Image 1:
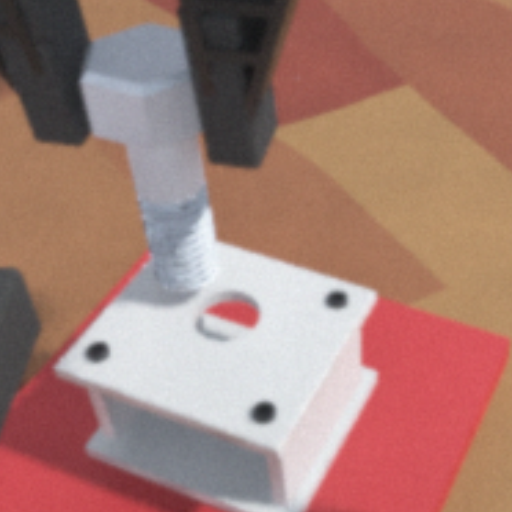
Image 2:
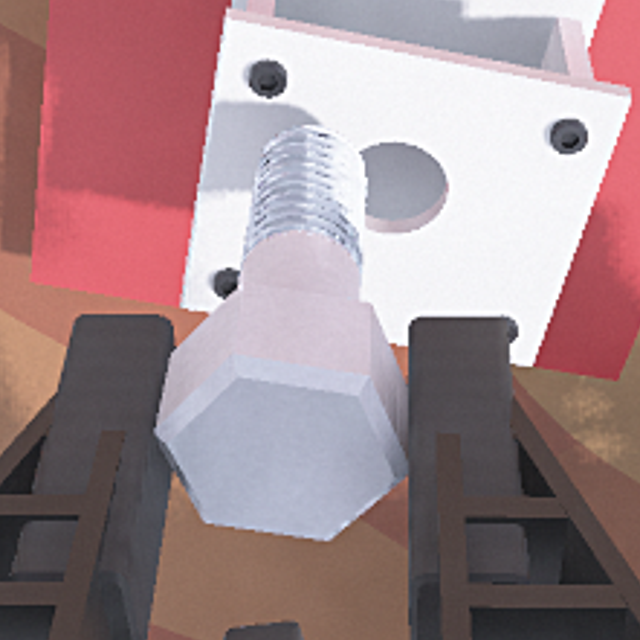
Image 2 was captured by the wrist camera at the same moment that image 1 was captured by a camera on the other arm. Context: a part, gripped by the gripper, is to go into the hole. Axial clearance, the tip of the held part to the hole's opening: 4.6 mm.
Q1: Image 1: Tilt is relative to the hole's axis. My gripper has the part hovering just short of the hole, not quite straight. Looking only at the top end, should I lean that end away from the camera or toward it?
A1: Toward the camera.
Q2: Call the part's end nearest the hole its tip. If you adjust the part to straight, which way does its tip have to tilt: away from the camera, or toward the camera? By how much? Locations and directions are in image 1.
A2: Away from the camera, 2 degrees
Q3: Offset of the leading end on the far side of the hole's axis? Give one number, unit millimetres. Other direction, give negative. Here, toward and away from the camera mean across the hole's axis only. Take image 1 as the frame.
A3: +8.8
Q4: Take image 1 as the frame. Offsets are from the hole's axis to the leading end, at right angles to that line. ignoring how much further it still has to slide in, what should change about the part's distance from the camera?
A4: make it closer
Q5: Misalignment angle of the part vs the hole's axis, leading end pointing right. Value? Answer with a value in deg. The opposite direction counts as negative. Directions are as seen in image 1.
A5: -1
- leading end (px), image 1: [187, 270]
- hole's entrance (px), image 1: [226, 315]
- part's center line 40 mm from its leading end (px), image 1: [151, 84]
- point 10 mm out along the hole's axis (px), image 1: [219, 277]
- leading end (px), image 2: [311, 171]
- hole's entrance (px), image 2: [393, 189]
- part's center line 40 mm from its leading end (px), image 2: [286, 416]
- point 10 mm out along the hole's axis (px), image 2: [393, 241]
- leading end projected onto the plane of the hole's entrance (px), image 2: [313, 148]
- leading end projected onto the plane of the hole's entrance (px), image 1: [191, 287]
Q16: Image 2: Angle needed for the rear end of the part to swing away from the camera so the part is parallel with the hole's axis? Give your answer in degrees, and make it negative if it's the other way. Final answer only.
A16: +2
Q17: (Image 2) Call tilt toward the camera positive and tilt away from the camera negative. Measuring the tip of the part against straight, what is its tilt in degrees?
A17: -2°
